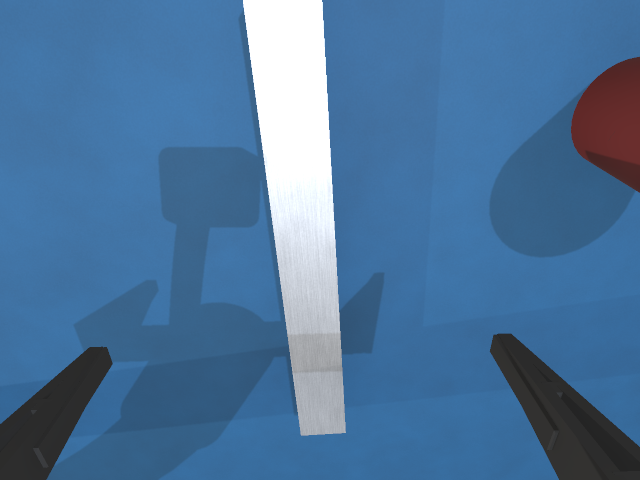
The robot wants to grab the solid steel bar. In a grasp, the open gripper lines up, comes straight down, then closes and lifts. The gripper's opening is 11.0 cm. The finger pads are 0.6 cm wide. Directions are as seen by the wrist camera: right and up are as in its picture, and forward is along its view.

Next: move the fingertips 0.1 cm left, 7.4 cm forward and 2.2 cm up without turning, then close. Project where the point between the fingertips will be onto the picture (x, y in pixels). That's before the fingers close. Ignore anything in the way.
(306, 259)

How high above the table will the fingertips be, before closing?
1.3 cm

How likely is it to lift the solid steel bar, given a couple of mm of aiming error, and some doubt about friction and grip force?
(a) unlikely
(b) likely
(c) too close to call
b

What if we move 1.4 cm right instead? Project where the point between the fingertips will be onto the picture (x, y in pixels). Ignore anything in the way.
(350, 348)

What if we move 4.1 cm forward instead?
(306, 319)

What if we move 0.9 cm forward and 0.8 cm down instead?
(302, 367)

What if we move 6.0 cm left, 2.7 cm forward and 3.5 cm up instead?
(136, 230)

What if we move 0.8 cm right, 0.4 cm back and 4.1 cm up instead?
(329, 207)
